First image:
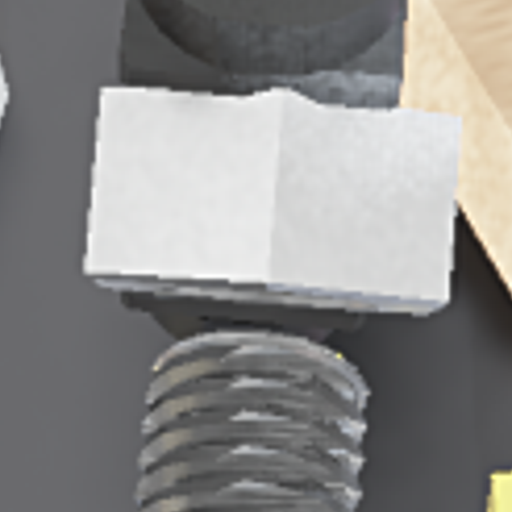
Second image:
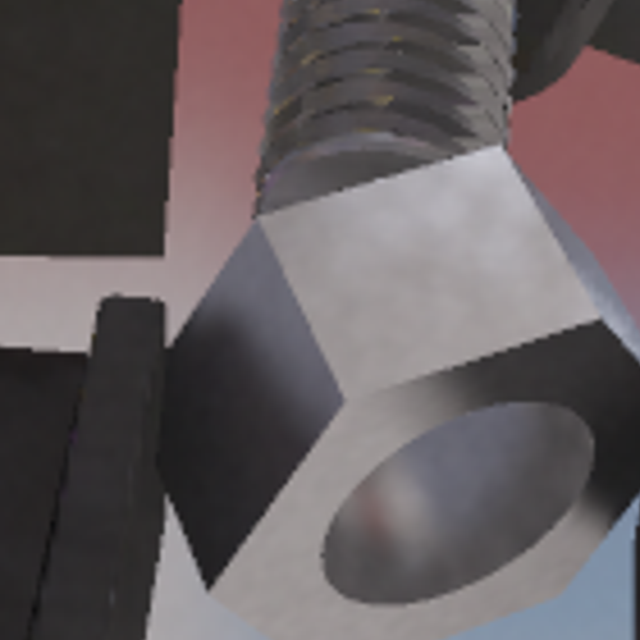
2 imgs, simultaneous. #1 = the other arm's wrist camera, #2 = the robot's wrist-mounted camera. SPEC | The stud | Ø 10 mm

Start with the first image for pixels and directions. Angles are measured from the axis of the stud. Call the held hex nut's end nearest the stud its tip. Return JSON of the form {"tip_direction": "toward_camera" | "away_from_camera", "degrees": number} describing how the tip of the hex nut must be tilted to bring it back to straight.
{"tip_direction": "toward_camera", "degrees": 27}
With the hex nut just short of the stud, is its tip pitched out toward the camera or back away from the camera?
Back away from the camera
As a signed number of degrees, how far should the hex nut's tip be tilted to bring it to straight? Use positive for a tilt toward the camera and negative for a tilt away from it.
+27°
